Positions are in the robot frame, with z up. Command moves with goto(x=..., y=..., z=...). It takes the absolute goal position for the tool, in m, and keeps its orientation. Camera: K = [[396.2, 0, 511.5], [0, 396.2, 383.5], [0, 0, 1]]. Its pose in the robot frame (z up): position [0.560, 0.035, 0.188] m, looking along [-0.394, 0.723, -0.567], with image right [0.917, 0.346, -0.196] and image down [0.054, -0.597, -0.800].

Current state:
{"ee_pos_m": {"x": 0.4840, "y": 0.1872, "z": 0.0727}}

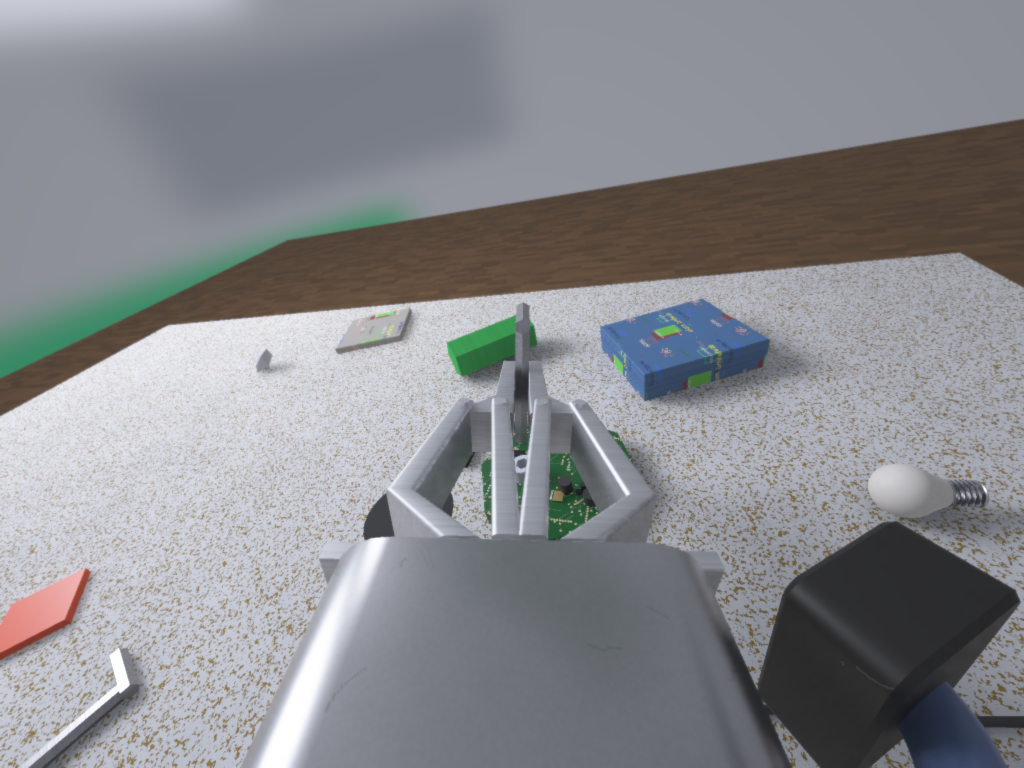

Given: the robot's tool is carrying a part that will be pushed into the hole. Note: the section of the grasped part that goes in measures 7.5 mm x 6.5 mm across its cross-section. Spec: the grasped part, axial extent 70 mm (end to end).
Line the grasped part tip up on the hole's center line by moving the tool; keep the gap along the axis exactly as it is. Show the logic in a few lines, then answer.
Now at {"x": 0.4840, "y": 0.1872, "z": 0.0727}
Move by {"x": -0.0023, "y": -0.0009, "z": 0.0000}
x: 0.4840 - 0.0023 = 0.4817
y: 0.1872 - 0.0009 = 0.1863
z: 0.0727 + 0.0000 = 0.0727
=> goto(x=0.4817, y=0.1863, z=0.0727)
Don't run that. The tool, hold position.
goto(x=0.4840, y=0.1872, z=0.0727)
